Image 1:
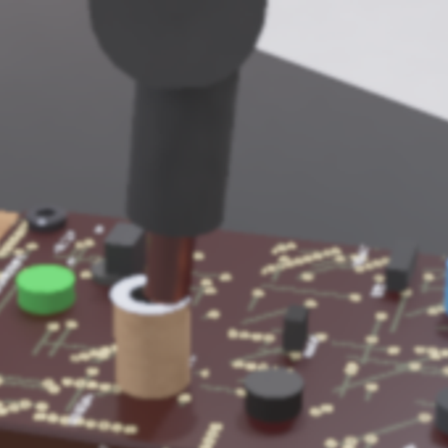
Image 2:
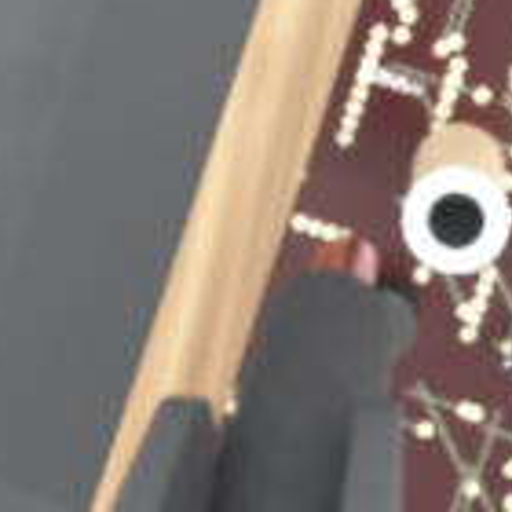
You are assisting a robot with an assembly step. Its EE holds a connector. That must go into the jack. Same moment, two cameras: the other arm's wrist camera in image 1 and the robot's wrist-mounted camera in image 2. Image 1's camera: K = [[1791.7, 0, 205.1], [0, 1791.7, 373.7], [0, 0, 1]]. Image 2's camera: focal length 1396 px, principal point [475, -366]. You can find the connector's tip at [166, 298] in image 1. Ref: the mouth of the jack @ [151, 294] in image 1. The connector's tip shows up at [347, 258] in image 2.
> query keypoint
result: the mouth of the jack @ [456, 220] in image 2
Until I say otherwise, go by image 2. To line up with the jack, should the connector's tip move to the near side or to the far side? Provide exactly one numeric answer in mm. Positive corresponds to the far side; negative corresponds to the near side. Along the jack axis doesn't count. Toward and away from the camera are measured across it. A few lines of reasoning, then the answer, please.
Image 2: tip at [347, 258], jack at [456, 220]
Image 1: tip at [166, 298], jack at [151, 294]
Let g be the gap along the axis, d the offset away from image 2's camera, and s the offset to the right in image 2
s ≈ -9.4 mm
In image 2 it looks 3.7 mm out along the axis: 0.41 g + 0.91 d + 0.07 s = 3.7
In image 1 it looks -0.5 mm out along the axis: 0.88 g - 0.05 d + 0.46 s = -0.5
Solving: g = 4.5 mm, d = 2.8 mm
So: -2.8
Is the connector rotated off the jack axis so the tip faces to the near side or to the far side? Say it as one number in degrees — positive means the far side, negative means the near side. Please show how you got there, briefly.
If it were straight, the connector would be seen about 26° from end-on
It's seen about 31° from end-on
Its back end leans 31 - 26 = 5° to the far side, so its tip points to the near side
So: -5
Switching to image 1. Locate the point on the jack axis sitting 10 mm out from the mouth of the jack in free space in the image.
[150, 219]
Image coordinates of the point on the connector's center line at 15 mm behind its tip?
[177, 182]
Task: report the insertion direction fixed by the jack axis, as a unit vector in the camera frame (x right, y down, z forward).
[0.00, 0.86, 0.51]
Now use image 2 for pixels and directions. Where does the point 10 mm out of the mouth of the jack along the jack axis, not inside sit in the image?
[453, 271]
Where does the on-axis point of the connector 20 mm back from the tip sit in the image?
[311, 404]
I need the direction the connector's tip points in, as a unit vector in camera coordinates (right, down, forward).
[0.05, -0.11, 0.99]
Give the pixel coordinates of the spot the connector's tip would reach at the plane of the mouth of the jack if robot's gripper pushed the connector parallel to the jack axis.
[352, 235]
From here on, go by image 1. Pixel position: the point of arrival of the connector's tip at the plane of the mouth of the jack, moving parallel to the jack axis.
[166, 332]
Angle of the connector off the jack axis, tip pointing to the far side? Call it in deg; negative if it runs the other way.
2
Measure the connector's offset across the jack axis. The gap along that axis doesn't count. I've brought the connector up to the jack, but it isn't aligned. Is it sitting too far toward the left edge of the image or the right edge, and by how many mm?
The right edge, 1.8 mm
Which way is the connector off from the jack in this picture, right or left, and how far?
Right, 1.8 mm
